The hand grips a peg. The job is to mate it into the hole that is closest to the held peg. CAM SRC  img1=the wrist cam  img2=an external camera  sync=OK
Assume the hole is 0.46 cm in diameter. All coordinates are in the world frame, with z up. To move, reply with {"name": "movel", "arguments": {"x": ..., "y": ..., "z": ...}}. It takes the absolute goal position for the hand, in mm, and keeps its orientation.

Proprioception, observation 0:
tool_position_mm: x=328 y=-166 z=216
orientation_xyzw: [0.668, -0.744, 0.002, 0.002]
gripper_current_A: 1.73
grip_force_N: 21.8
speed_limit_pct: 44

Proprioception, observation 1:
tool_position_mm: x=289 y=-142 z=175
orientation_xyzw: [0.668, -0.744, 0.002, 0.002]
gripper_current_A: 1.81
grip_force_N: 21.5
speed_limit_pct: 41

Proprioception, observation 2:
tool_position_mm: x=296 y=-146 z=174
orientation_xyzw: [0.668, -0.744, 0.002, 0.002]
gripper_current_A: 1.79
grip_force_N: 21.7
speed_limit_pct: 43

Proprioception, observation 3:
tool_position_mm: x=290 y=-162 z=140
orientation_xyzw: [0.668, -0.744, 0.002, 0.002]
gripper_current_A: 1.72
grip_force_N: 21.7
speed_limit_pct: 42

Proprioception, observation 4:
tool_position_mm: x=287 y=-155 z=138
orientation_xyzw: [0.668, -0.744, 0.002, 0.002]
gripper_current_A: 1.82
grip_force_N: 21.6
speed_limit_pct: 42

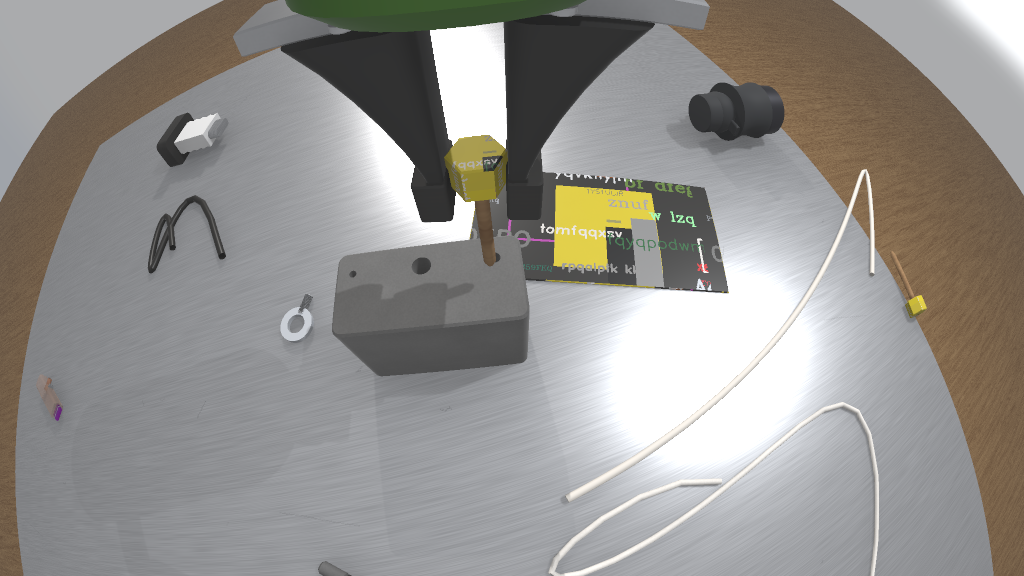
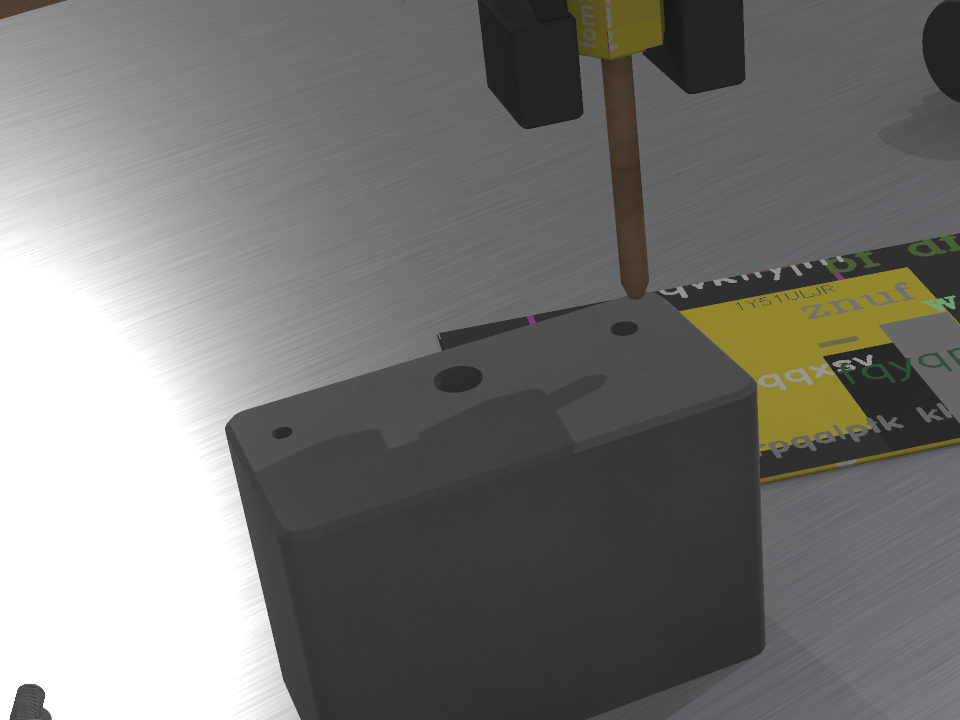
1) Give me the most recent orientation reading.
[0.668, -0.744, 0.002, 0.002]
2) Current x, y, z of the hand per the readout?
x=287 y=-155 z=138
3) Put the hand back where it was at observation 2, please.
{"name": "movel", "arguments": {"x": 296, "y": -146, "z": 174}}
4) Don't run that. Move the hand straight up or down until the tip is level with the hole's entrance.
{"name": "movel", "arguments": {"x": 287, "y": -155, "z": 127}}
